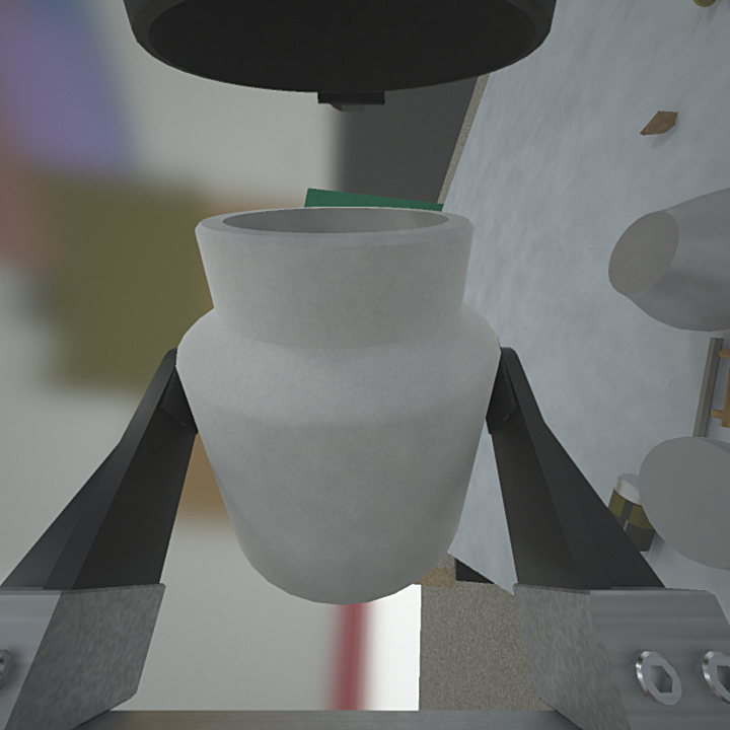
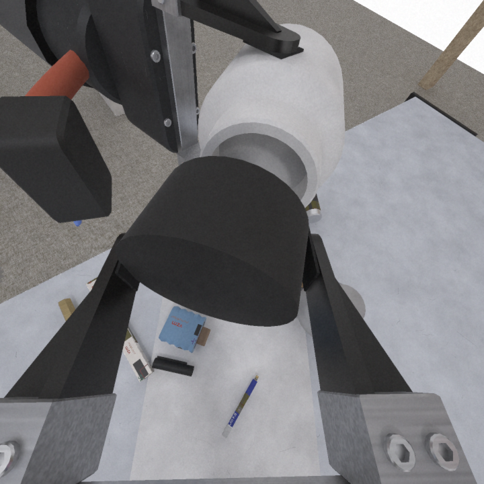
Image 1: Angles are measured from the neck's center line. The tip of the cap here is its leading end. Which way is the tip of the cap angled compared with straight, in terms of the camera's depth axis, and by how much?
Away from the camera, 2°
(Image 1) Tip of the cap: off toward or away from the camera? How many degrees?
Away, 2°
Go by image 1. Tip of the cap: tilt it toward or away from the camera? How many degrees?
Toward, 2°
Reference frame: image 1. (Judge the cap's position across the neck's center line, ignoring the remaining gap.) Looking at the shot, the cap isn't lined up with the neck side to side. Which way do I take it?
Left
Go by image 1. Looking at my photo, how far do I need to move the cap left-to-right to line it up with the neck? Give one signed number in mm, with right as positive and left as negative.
-2.3 mm
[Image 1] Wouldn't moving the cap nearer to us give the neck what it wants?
No
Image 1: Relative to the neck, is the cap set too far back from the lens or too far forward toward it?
Too far forward toward the lens, 4.0 mm.
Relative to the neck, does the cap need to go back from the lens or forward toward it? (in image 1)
Back from the lens, 4.0 mm.
